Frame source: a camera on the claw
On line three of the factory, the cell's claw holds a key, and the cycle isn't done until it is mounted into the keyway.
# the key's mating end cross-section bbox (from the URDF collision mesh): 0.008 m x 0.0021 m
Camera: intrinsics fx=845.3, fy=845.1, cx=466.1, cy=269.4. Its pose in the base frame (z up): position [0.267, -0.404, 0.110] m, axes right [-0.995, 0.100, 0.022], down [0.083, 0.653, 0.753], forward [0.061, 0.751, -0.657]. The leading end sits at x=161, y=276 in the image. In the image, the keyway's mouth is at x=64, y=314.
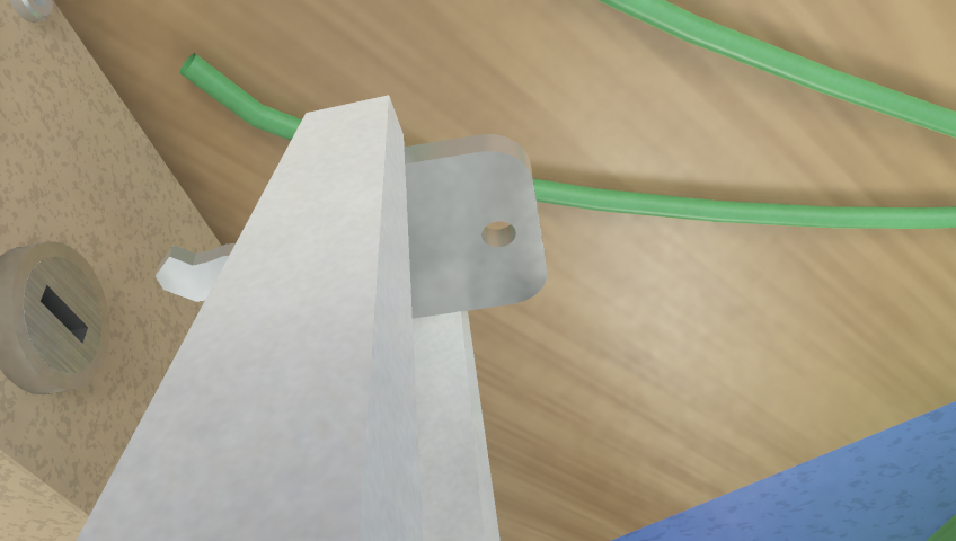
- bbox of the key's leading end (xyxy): [155, 264, 167, 289]
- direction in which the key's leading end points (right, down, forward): [-0.98, 0.15, 0.10]
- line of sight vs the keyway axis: 55 degrees
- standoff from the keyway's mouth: 10.2 mm
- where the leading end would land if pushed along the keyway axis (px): x=86, y=291
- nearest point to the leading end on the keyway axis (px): x=143, y=300
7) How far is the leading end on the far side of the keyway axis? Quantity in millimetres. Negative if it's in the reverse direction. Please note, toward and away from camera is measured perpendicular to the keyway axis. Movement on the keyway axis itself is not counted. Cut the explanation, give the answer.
5.0
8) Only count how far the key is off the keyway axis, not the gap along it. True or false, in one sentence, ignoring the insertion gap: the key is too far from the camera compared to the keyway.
True, it is too far from the camera.
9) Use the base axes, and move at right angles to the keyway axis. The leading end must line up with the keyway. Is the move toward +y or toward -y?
-y
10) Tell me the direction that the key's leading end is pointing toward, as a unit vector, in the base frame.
[1.00, 0.07, 0.02]
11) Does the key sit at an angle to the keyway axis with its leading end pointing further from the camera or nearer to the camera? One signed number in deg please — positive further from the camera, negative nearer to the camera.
-4
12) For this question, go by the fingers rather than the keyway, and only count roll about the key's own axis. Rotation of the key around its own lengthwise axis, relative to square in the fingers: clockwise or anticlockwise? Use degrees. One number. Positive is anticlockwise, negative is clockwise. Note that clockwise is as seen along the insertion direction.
0
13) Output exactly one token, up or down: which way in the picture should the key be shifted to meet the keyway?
down
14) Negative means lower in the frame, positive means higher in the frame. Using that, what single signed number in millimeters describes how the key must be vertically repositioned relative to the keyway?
-2.4 mm
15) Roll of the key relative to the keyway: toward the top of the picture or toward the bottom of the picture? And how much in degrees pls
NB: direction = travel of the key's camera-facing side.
up, 4 degrees
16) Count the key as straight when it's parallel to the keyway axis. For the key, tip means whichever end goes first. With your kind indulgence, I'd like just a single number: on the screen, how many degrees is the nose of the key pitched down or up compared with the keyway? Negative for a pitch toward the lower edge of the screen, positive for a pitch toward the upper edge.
+2°
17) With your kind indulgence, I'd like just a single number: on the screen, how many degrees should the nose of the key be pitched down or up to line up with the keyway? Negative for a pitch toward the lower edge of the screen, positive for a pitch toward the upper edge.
-2°
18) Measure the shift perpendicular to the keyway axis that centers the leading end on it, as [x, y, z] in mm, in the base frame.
[0.3, -1.9, 5.2]
